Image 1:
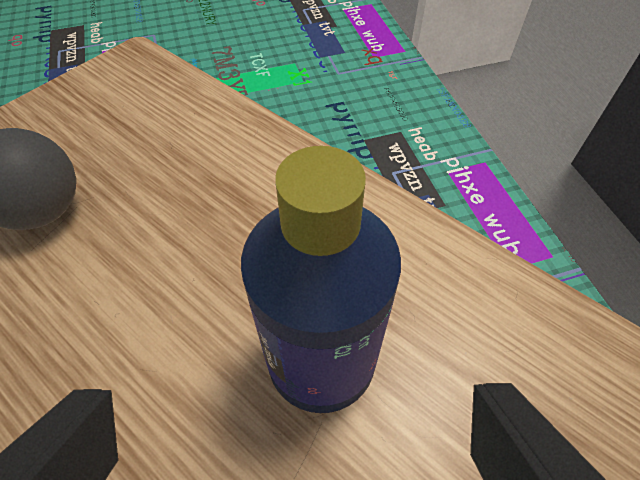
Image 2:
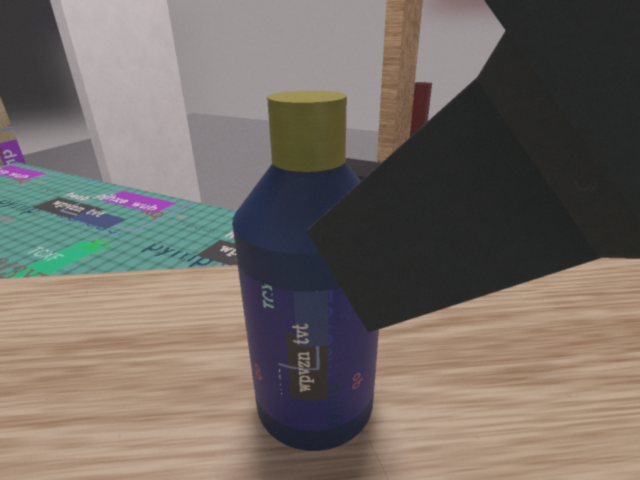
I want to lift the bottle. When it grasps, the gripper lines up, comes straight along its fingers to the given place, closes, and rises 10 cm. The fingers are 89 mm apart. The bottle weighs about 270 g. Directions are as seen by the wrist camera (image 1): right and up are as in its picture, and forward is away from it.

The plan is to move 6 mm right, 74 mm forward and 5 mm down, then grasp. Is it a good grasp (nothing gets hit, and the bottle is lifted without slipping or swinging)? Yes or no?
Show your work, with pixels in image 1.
Open fingertips: (210, 364) and (427, 361)
Their height above the table: 75 mm
Way in: clear.
The fingers overlap it by 10 mm from their tips.
They meet a corner or a slope.
That's too steep for friction to hold.
Answer: No

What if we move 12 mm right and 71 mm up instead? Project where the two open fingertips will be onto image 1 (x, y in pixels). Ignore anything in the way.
(161, 141) and (517, 136)

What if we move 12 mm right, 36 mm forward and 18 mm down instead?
(200, 434) and (471, 430)

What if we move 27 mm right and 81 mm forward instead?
(263, 348) and (471, 345)

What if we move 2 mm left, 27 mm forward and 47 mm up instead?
(148, 238) and (436, 234)

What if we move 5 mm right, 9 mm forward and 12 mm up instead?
(150, 366) and (480, 361)

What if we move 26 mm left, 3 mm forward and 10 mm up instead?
(21, 382) and (367, 376)
